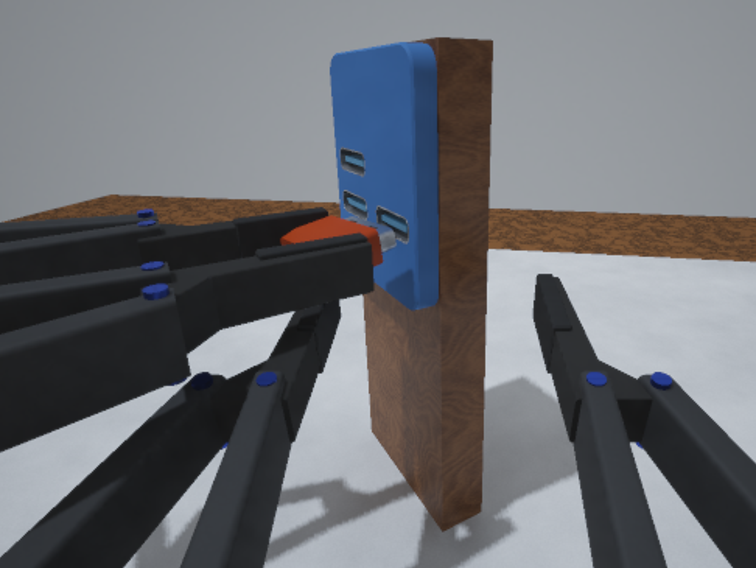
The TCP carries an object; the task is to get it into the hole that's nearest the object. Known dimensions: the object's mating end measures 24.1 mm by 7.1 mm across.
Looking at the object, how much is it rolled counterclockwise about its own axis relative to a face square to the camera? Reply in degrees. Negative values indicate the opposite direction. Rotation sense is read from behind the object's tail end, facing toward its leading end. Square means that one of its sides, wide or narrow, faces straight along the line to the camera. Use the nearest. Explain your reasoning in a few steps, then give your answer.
Across its leading end, its midline runs from (370, 221) to (374, 241)
Square to the camera, that would run from (368, 221) to (376, 241)
So it's rolled about 24° clockwise
Answer: -24
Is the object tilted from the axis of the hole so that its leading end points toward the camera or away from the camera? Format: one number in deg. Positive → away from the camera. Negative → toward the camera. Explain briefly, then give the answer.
Leading end at (372, 231)
10 mm back along its center line: (347, 241)
If it were straight, that would be at (343, 236)
The difference has a component of 1.9 px toward the camera
At about 1.01 px/mm, that's 1.9 / 1.01 = 1.9 mm
Its tail end leans asin(1.9 / 10) = 11° that way, so its leading end points away from the camera
Answer: +11
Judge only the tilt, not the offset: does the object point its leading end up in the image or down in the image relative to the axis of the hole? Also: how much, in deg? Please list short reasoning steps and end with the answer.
Leading end at (372, 231)
10 mm back along its center line: (347, 241)
If it were straight, that would be at (343, 236)
The difference has a component of 6.4 px down in the image
At about 3.18 px/mm, that's 6.4 / 3.18 = 2.0 mm
Its tail end leans asin(2.0 / 10) = 12° that way, so its leading end points up in the image
Answer: Up, 12 degrees
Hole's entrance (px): (391, 223)
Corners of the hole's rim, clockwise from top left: (376, 205), (407, 220), (408, 243), (377, 226)
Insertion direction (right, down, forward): [0.85, -0.17, 0.49]
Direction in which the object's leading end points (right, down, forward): [0.69, -0.36, 0.62]
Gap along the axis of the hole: 8.2 mm
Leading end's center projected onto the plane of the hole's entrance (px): (395, 227)
